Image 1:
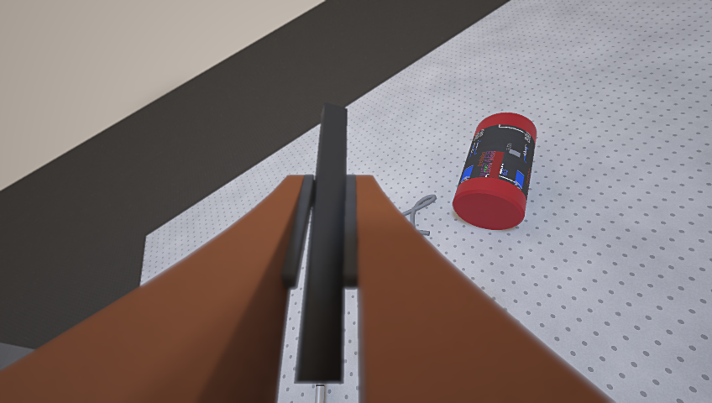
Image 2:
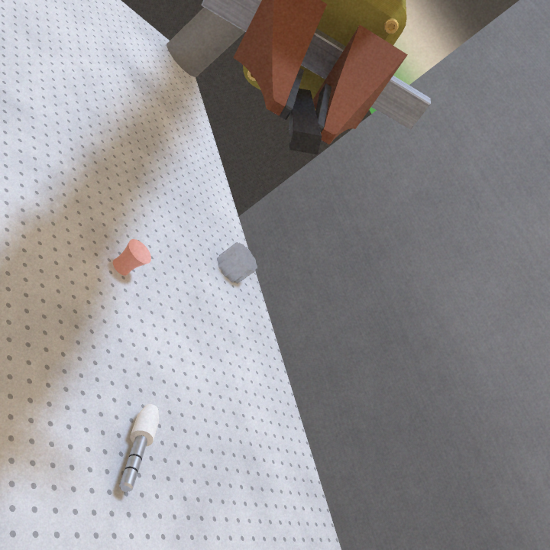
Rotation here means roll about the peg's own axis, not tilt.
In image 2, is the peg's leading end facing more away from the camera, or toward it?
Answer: Toward
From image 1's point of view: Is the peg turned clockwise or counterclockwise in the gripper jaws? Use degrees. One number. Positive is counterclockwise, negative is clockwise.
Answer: -19
